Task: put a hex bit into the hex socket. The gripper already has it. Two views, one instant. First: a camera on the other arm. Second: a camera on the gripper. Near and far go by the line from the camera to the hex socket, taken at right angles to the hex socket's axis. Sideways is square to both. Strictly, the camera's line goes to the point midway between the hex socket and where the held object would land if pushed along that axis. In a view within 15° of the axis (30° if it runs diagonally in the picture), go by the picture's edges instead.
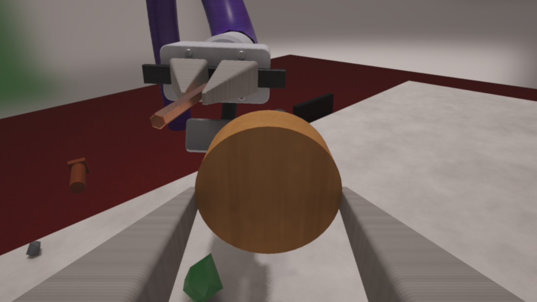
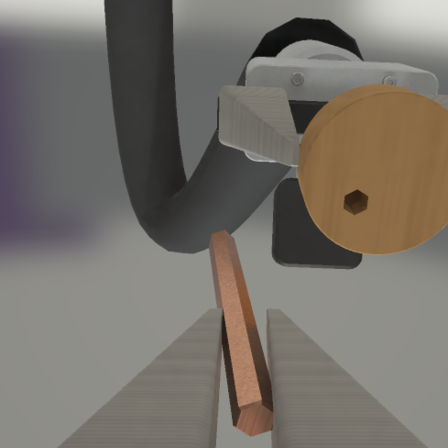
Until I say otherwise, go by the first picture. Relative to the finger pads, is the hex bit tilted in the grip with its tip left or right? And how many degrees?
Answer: left, 7°
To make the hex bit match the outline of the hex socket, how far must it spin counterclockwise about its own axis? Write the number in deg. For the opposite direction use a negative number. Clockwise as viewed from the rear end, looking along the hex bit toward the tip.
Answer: 12
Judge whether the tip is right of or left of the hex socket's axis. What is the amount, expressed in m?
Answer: left, 0.0315 m
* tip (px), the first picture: [157, 121]
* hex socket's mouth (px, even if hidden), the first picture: [247, 153]
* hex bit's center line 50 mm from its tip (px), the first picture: [201, 92]
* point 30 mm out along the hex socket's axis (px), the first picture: [251, 124]
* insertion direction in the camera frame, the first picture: [0.00, 0.39, -0.92]
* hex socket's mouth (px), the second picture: [355, 202]
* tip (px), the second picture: [221, 241]
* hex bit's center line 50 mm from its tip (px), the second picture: [246, 373]
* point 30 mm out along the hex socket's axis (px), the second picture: [383, 249]
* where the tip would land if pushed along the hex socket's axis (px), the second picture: [223, 219]
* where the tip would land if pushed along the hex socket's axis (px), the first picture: [141, 135]
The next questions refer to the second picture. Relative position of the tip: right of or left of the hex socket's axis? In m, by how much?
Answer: left, 0.0340 m
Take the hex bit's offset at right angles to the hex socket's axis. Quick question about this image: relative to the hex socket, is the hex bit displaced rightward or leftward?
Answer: It's displaced leftward.
